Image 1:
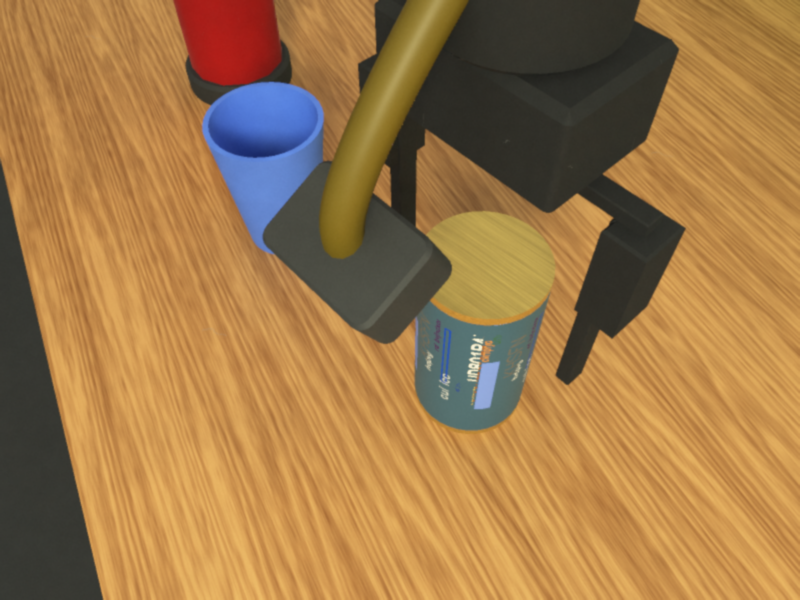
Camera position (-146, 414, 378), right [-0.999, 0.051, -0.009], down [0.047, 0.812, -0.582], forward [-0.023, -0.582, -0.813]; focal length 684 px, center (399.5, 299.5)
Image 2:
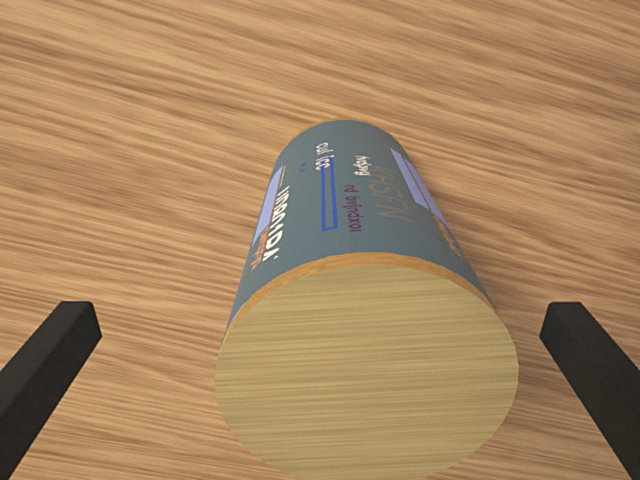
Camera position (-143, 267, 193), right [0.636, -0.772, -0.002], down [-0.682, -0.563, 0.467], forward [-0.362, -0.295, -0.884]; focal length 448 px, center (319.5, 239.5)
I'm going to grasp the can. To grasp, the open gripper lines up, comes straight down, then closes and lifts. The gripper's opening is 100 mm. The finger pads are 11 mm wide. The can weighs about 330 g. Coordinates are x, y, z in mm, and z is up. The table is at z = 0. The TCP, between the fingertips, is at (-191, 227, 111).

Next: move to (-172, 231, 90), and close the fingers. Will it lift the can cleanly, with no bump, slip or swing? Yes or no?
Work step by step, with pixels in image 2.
Open fingertips: (158, 207) and (555, 208)
Their height above the table: 90 mm
Way in: clear.
The fingers overlap it by 32 mm from their tips.
They meet a corner or a slope.
That's too steep for friction to hold.
Answer: No

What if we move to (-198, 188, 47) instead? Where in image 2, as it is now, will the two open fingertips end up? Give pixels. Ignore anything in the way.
(258, 276) and (517, 277)

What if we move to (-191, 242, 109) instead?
(45, 277) and (496, 278)

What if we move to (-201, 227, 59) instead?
(154, 238) and (450, 238)

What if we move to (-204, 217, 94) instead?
(140, 323) and (498, 324)

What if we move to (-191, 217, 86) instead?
(172, 280) and (525, 281)

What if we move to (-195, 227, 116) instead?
(82, 341) and (536, 341)
